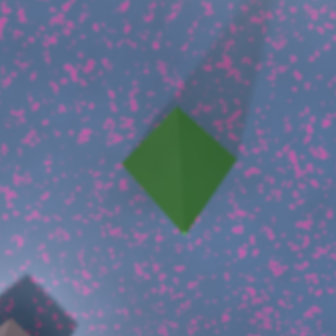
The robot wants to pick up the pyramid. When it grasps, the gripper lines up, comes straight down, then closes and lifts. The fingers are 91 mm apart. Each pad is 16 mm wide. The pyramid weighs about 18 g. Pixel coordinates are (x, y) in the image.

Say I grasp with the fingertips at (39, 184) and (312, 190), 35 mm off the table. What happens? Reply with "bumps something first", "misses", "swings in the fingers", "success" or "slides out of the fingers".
success
